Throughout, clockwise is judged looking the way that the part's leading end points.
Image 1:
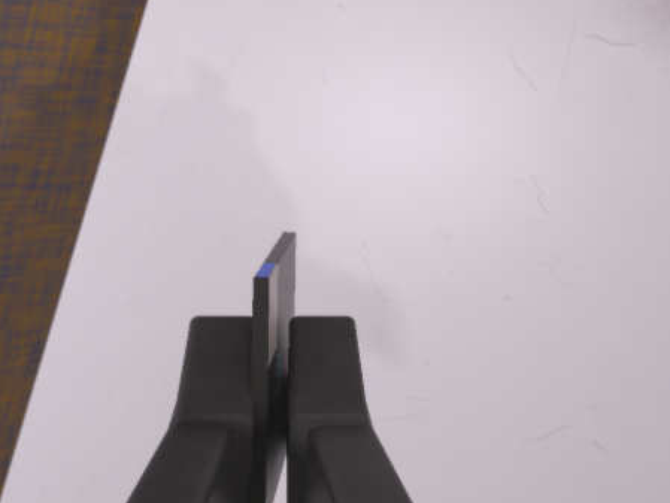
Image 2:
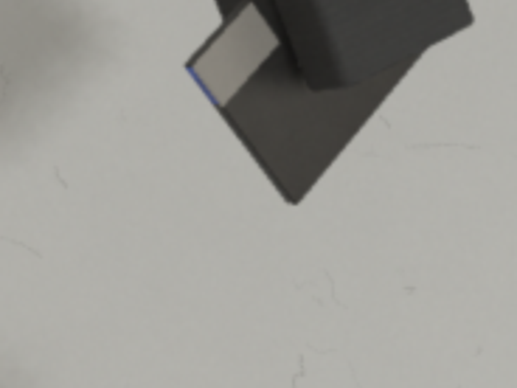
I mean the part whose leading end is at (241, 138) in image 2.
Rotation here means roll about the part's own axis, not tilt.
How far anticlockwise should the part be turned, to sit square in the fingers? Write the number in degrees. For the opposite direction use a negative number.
-9
